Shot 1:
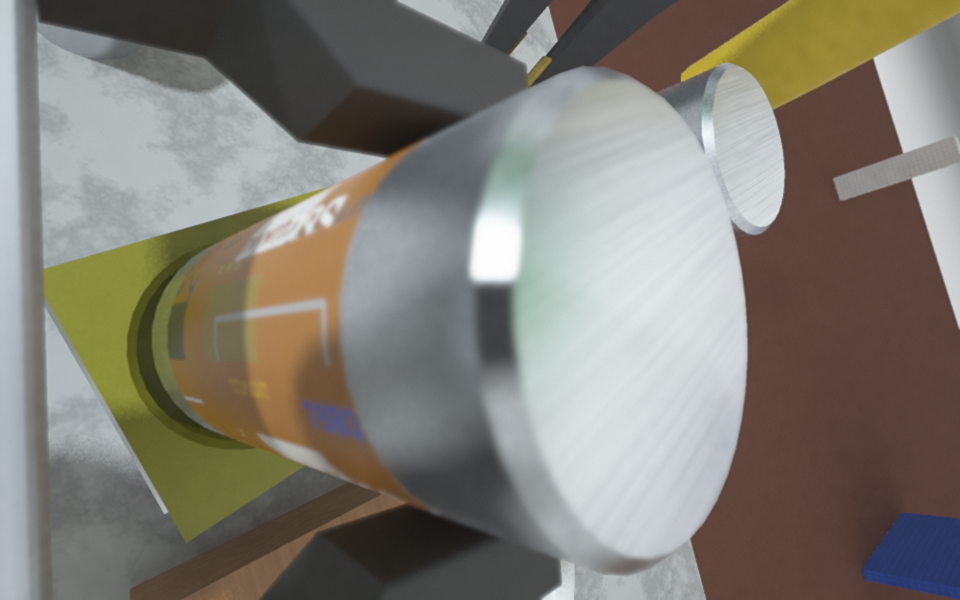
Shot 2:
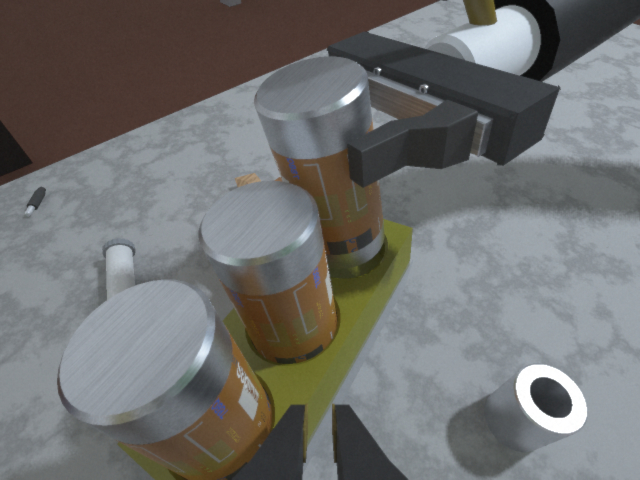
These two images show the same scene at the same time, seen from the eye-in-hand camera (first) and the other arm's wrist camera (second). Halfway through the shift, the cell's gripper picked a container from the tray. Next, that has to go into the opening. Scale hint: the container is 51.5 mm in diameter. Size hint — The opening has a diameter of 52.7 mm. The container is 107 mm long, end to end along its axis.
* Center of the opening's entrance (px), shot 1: [255, 342]
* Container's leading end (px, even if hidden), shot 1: [268, 335]
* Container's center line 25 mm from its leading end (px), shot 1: [311, 333]
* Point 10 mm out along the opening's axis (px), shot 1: [265, 341]
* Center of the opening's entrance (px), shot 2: [345, 245]
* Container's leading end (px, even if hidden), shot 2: [345, 238]
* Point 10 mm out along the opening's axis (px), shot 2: [344, 235]
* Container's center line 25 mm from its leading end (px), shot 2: [339, 212]
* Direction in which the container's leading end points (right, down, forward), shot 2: [0.20, 0.63, 0.75]
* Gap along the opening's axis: 9.1 mm
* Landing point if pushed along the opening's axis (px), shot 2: [346, 247]
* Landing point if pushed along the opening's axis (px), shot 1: [258, 336]

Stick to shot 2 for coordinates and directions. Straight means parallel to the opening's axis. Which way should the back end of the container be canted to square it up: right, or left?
It should be canted right.

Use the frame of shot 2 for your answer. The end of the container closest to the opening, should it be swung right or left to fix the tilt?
It should be swung left.

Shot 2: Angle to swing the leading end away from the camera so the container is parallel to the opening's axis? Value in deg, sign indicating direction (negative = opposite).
-3

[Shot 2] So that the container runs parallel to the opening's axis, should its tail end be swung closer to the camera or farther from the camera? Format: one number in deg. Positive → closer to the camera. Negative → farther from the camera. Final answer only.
-3

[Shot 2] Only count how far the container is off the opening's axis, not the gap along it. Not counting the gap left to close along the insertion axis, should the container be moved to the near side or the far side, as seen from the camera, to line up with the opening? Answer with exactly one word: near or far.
far

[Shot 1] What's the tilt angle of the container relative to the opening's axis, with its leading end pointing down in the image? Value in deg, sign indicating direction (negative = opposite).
0

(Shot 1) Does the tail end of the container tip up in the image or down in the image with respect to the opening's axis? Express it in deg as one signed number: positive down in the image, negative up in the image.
0
